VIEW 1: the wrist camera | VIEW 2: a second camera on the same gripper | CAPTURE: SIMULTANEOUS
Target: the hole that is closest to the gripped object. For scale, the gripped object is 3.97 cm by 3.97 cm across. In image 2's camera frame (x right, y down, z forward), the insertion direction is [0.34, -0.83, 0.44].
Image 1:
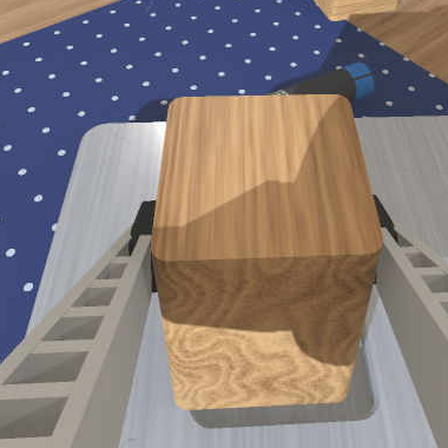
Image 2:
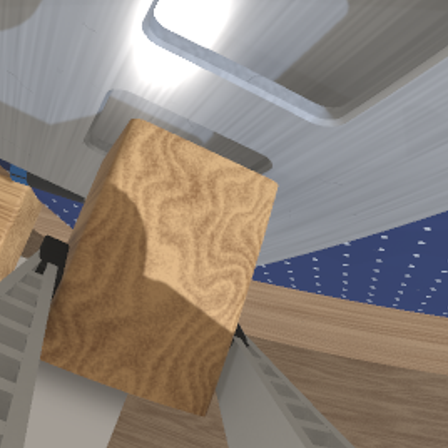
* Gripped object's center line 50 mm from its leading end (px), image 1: [263, 187]
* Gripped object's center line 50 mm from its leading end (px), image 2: [115, 355]
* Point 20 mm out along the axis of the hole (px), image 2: [143, 221]
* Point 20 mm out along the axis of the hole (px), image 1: [282, 281]
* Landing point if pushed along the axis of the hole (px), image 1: [259, 325]
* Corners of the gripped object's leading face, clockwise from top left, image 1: [185, 249], [327, 244], [350, 401], [173, 410]
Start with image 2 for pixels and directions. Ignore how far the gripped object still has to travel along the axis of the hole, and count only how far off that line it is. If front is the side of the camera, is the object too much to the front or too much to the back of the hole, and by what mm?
Too much to the back, 1 mm.
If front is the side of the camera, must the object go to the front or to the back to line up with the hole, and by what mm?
To the front, 1 mm.
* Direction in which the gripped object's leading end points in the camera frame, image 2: [0.34, -0.83, 0.44]
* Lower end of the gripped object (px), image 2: [182, 174]
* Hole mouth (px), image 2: [169, 153]
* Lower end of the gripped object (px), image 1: [259, 317]
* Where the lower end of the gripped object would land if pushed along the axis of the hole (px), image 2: [186, 162]
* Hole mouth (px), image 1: [279, 325]
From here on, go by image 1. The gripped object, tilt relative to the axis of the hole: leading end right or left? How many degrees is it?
0.0°
